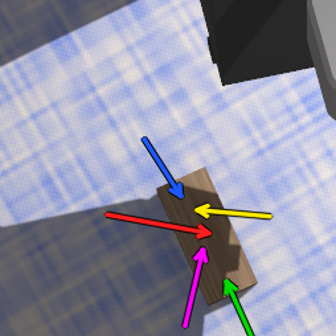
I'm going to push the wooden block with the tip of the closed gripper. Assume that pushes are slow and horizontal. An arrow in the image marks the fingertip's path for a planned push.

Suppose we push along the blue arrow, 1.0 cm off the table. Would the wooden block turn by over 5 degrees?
No
